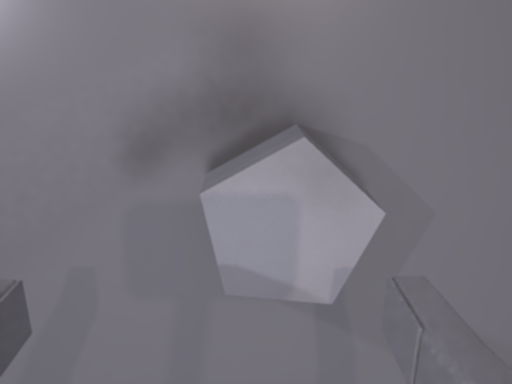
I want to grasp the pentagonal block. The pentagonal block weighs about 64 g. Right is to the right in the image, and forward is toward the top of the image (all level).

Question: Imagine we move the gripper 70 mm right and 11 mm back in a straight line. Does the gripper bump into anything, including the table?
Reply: No
